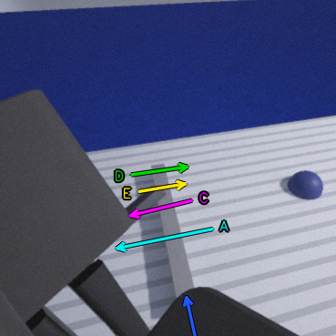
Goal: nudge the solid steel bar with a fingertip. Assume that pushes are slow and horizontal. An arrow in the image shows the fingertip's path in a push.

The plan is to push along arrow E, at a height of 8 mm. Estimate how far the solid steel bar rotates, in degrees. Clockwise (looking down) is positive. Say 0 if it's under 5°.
25
